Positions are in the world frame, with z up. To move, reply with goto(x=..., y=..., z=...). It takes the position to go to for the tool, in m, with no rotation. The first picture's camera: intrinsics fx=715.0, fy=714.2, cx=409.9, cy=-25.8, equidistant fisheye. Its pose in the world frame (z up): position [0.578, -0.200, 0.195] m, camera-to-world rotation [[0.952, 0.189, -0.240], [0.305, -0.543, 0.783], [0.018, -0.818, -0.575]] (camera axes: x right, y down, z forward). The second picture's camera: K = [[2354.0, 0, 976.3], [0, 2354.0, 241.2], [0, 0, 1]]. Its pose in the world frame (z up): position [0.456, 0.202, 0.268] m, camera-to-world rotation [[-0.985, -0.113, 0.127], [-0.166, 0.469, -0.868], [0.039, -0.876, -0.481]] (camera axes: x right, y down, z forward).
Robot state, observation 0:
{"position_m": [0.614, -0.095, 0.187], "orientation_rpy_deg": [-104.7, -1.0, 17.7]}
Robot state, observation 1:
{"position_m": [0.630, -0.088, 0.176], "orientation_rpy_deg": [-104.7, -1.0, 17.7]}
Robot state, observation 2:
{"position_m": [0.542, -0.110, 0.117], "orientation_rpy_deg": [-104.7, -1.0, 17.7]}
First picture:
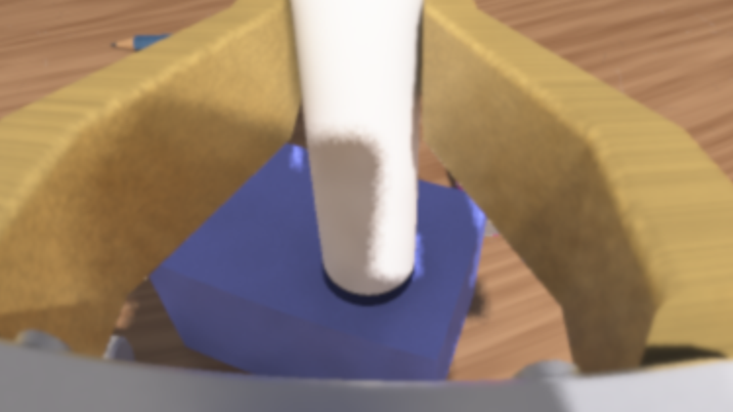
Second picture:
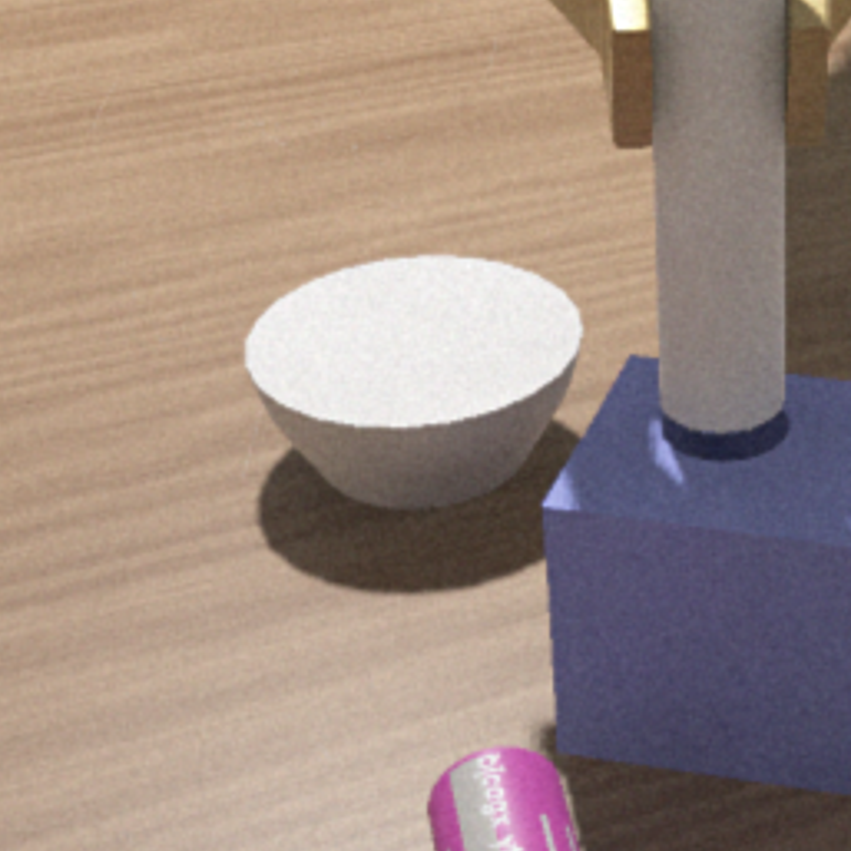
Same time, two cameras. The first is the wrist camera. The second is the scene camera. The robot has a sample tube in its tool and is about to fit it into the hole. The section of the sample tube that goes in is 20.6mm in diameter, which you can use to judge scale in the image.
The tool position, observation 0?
[0.614, -0.095, 0.187]
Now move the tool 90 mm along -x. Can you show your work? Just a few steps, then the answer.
Now at [0.542, -0.110, 0.117]
Move by [-0.090, 0.000, 0.000]
x: 0.542 - 0.090 = 0.452
y: -0.110 + 0.000 = -0.110
z: 0.117 + 0.000 = 0.117
So: goto(x=0.452, y=-0.110, z=0.117)
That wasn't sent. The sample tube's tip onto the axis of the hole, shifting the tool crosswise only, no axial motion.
goto(x=0.542, y=-0.110, z=0.117)
